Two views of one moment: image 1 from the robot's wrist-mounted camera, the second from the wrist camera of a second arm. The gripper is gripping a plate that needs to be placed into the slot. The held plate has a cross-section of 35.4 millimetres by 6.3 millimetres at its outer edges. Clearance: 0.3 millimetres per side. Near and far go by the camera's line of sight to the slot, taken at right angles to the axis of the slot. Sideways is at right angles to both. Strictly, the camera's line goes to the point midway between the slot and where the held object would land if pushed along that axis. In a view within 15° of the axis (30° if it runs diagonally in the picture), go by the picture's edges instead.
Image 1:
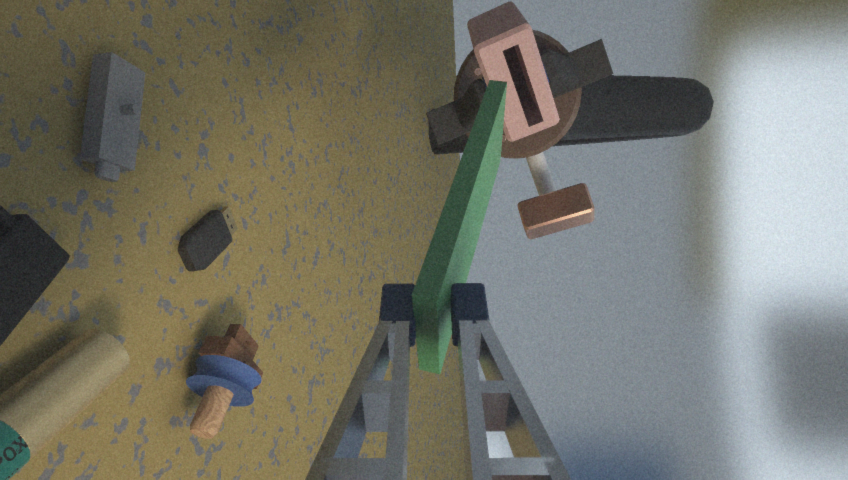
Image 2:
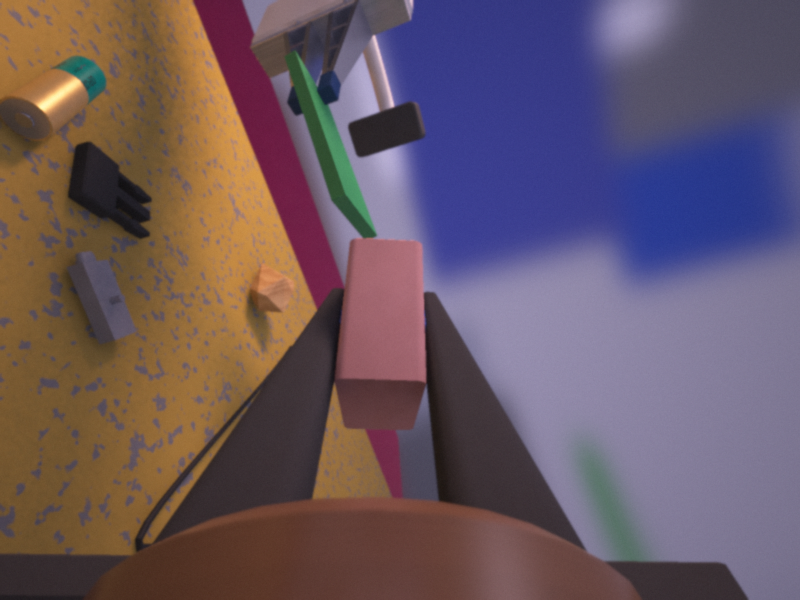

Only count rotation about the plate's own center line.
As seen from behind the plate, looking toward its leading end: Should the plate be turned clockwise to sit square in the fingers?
Yes
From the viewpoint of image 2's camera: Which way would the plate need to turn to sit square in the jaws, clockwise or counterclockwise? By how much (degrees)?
Counterclockwise, 2 degrees
